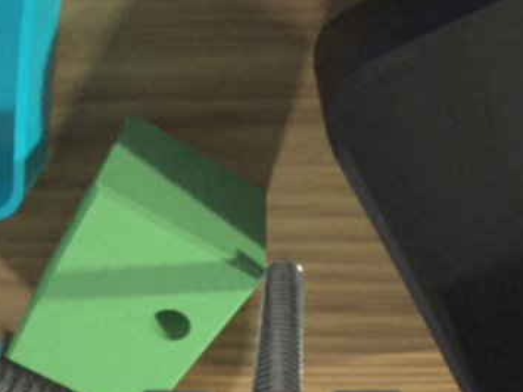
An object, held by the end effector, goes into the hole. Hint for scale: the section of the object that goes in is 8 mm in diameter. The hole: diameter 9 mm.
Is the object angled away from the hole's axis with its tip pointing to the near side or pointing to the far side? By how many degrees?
Far side, 5°

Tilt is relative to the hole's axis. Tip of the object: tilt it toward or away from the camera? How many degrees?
Toward, 5°

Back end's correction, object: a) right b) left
a

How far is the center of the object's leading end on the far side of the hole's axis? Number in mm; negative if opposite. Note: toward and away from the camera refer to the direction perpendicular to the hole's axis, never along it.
-16.6
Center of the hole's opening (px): [170, 325]
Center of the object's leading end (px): [284, 274]
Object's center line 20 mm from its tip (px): [280, 331]
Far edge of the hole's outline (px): [170, 340]
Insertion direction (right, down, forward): [0.00, -0.59, 0.81]

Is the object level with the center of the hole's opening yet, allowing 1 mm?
Yes
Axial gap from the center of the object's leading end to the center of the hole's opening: 0.5 mm
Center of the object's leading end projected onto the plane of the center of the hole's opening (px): [284, 273]
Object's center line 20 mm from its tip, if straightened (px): [286, 340]
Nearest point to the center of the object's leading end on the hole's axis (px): [170, 326]
